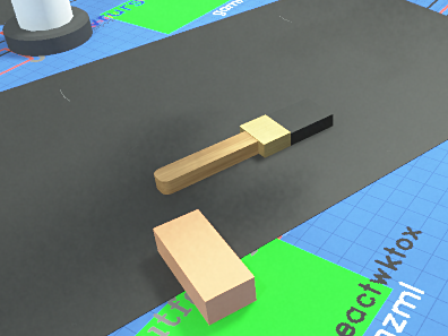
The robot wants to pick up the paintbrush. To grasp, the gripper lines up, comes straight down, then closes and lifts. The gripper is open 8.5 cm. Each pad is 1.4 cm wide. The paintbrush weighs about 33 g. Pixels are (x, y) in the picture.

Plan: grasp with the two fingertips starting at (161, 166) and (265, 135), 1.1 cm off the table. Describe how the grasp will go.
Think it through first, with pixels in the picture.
Way in: a finger hits the paintbrush at (269, 137).
Answer: A finger hits the paintbrush on the way in.
